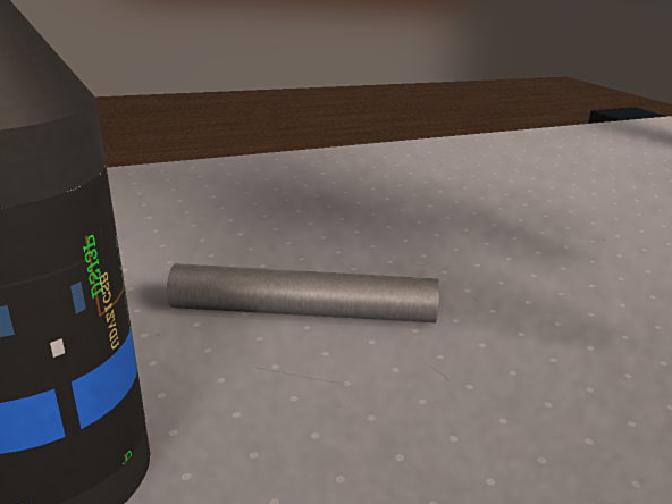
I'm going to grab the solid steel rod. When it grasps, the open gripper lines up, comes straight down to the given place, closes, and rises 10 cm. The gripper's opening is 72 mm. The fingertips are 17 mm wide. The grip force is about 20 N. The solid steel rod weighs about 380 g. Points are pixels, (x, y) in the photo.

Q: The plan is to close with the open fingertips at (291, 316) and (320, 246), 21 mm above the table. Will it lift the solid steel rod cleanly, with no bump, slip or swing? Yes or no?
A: No
